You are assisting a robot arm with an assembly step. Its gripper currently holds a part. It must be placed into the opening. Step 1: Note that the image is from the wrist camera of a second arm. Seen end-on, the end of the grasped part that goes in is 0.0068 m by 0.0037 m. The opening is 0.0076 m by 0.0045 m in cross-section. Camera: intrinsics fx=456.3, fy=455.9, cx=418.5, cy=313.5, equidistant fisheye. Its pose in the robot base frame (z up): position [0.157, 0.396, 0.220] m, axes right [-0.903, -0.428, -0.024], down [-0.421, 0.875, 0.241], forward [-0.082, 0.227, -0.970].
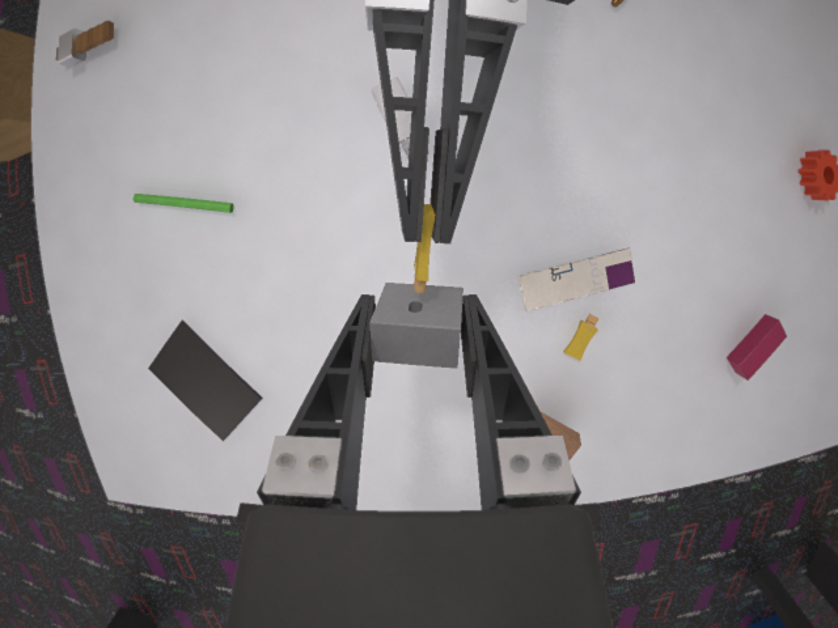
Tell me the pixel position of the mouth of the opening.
(415, 306)

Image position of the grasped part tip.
(419, 288)

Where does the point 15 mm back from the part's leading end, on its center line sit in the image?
(423, 246)

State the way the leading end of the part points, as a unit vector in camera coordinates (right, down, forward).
[-0.08, 0.86, 0.50]

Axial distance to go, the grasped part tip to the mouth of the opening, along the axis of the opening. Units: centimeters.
0.69 cm

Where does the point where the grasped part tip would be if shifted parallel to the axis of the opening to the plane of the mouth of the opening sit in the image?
(419, 306)

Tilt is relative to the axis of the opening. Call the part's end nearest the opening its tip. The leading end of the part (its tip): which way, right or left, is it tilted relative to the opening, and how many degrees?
Left, 4°

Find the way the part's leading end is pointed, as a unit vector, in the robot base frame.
[-0.33, 0.90, -0.27]

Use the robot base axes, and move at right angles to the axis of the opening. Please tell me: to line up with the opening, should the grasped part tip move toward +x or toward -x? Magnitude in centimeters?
+x, 0.12 cm

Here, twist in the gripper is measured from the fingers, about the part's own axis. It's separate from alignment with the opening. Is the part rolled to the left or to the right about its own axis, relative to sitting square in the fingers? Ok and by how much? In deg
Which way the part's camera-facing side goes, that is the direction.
Can't tell exactly from this view: probably between 10° left and 21° right. I'd look again from closer, or from another side.

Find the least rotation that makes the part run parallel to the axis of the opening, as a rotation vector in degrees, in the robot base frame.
[-2, 0, 4]

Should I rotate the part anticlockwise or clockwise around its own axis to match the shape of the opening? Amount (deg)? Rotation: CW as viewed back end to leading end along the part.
Hard to tell from this view: probably between 31° clockwise and 1° clockwise. A closer look or another angle would help.

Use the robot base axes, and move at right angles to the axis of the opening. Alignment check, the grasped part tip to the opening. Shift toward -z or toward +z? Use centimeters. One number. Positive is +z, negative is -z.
+0.01

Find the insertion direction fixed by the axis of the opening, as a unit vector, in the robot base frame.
[-0.39, 0.87, -0.29]
